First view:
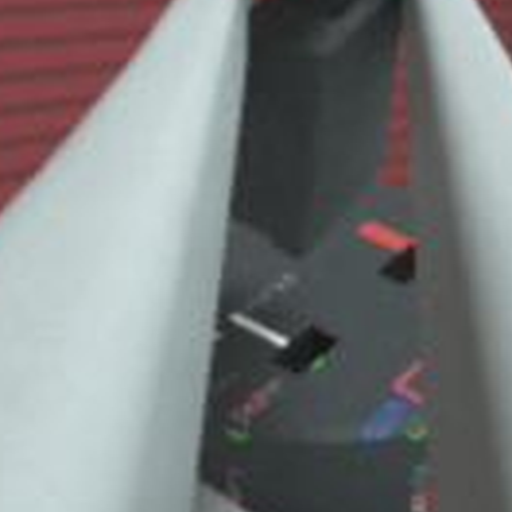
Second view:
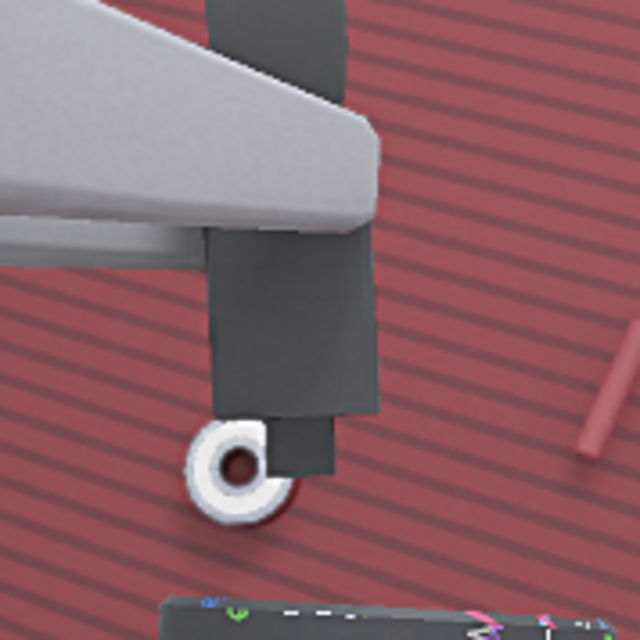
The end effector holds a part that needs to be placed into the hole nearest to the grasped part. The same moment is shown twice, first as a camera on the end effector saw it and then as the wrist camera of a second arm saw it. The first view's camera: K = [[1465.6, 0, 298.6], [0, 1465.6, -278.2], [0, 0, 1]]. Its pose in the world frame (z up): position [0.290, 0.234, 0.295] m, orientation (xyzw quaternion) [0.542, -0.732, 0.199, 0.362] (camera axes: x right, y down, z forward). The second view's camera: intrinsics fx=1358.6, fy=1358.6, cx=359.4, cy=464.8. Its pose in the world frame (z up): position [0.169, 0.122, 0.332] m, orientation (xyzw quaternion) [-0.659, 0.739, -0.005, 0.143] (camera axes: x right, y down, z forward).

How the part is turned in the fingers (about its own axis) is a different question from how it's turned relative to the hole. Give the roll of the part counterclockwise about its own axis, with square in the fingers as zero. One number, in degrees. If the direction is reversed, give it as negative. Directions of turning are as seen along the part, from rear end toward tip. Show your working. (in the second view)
Across its tip, its midline runs from (267, 478) to (336, 475)
Square in the fingers, that would run from (270, 479) to (332, 475)
So it's rolled about 30° clockwise
Answer: -30
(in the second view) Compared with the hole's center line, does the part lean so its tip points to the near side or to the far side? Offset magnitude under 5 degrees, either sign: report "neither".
far side
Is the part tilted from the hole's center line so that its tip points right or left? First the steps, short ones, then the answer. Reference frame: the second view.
Tip at (302, 477)
30 mm back along its center line: (286, 169)
If it were straight, that would be at (320, 179)
The difference has a component of 34.2 px left
At about 10.13 px/mm, that's 34.2 / 10.13 = 3.4 mm
Its rear end leans asin(3.4 / 30) = 7° that way, so its tip points right
Answer: right
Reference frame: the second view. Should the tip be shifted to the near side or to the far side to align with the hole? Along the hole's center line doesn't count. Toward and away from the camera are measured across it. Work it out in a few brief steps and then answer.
The second view: tip at (302, 477), hole at (285, 602)
The first view: tip at (303, 234), hole at (305, 350)
Let g be the gap along the axis, d the offset away from the second view's camera, and s the offset to the right in the second view
s ≈ 0.8 mm
In the second view it looks 12.3 mm out along the axis: 1.0 g - 0.01 d = 12.3
In the first view it looks -0.4 mm across the axis (right is positive): -0.9 d + 0.43 s = -0.4
Solving: g = 12.3 mm, d = 0.8 mm
Answer: near side
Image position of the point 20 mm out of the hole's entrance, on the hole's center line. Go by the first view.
(309, 170)
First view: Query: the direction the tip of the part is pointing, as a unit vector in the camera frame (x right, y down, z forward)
[-0.07, 0.92, 0.39]
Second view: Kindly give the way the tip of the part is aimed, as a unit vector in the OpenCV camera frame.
[0.05, 1.00, 0.02]
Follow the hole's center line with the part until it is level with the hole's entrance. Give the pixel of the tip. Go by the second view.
(294, 603)
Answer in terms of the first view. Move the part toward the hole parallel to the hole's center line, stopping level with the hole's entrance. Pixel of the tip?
(301, 342)
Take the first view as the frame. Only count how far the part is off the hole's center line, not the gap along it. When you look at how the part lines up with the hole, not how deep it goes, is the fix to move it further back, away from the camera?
No
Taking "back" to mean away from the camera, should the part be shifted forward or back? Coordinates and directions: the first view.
forward
